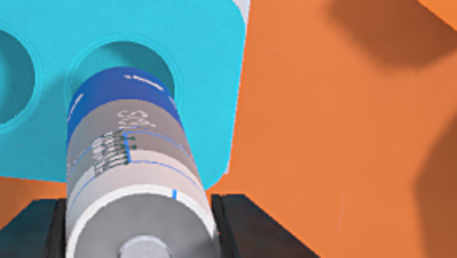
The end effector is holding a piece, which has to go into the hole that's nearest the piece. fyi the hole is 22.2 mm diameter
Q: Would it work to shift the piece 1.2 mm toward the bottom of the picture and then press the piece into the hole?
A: Not yet. Tilt the piece's tail end 3 deg left, pivoting on its tip. Then make that move, and slide it straight in.
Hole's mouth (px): (123, 92)
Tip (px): (122, 119)
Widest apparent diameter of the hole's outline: 104 px
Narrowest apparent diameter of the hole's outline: 100 px
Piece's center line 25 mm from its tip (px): (128, 158)
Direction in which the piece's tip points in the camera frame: [-0.05, -0.22, 0.97]
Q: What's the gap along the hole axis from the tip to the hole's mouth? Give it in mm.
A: Can't tell exactly when looking along the axis: about 22 to 49 mm. A look from the side would settle it.
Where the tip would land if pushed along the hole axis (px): (123, 87)
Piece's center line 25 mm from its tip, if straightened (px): (121, 157)
